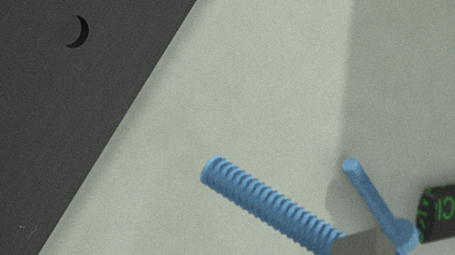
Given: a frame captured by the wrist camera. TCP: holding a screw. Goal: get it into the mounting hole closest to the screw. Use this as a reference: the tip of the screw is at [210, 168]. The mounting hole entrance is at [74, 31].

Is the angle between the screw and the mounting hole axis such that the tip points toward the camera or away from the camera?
Toward
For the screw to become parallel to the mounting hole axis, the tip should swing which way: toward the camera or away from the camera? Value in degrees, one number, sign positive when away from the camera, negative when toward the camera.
25
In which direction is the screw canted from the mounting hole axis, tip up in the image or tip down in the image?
Up
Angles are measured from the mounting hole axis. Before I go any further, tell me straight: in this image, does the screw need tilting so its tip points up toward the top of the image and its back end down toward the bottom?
No
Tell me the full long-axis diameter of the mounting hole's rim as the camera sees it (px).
33 px
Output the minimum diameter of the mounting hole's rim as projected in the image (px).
29 px
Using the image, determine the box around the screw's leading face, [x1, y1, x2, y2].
[199, 154, 220, 182]
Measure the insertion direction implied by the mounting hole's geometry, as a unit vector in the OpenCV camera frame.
[-0.72, -0.29, 0.63]
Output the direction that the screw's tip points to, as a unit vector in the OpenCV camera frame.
[-0.83, -0.50, 0.24]
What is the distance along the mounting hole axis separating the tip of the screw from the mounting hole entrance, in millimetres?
32.5 mm
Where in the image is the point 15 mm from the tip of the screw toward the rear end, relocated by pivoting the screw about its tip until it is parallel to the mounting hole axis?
[295, 207]
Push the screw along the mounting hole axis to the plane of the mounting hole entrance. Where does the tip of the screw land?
[61, 101]
